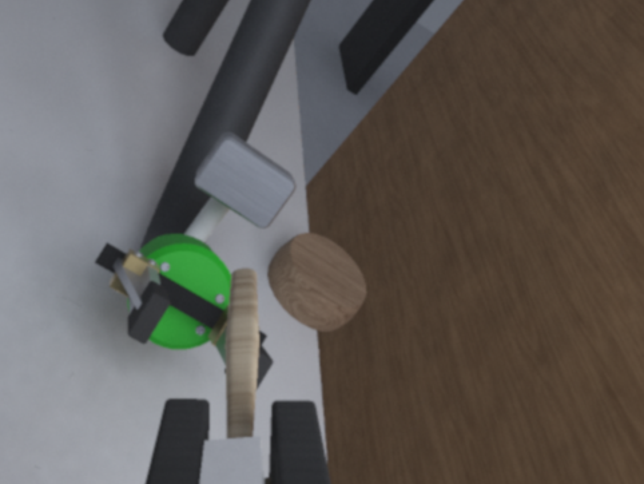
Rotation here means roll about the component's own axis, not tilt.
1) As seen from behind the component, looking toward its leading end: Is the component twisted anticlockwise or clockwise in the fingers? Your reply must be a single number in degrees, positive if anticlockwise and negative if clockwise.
6
